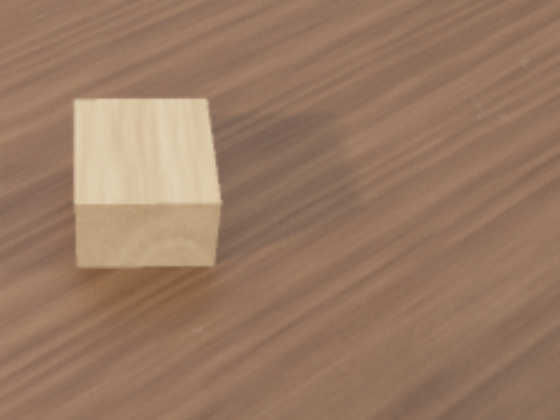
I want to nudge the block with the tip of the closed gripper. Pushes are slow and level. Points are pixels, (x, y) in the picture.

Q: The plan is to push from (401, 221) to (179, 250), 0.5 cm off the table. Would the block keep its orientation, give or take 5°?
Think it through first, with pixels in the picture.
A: In the picture, it goes mostly left.
The center of mass is at (143, 180). Projected to the push's height, it's at (142, 191).
The push's line passes below the center of mass.
Pushing left, below the center of mass, turns it clockwise.
Answer: No.
